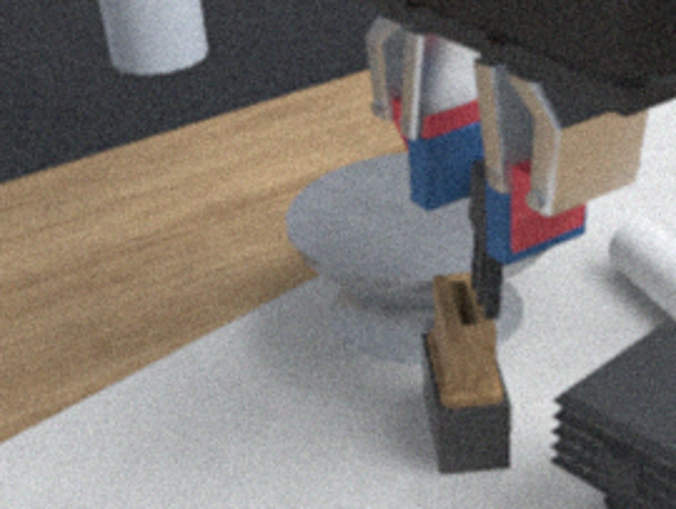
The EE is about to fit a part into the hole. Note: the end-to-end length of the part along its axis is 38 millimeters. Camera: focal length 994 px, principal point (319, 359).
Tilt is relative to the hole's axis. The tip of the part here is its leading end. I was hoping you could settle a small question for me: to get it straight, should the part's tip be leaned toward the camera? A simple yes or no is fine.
No
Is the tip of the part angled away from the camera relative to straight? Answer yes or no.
no
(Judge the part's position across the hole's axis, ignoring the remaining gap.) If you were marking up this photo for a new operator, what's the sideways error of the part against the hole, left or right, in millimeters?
Right, 5.8 mm
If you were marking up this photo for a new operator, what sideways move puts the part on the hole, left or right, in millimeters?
Left, 5.8 mm
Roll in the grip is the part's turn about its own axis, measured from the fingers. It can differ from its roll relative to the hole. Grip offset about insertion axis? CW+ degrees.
+26°
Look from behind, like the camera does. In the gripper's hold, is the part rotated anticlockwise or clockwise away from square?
It's rotated clockwise by 26 degrees.
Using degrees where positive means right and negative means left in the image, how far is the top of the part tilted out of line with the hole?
4°
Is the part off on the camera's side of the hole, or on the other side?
the camera's side
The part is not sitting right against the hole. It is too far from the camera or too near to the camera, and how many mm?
Too near to the camera, by 2.9 mm.
